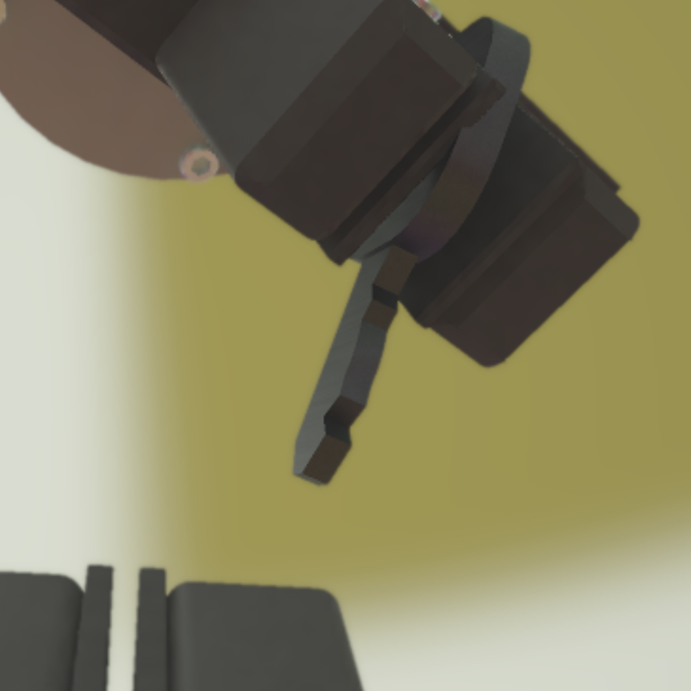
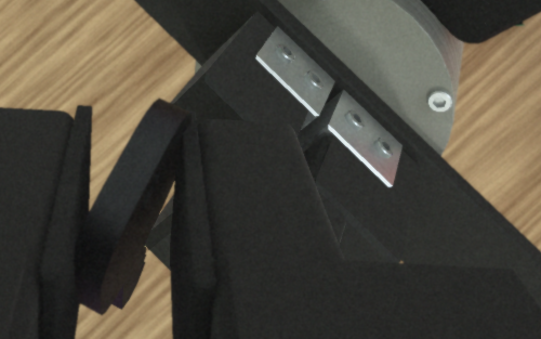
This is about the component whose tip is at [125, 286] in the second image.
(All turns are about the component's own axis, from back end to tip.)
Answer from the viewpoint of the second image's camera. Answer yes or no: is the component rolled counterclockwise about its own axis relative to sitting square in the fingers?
No

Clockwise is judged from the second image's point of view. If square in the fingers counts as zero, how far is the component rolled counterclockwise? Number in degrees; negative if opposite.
-24
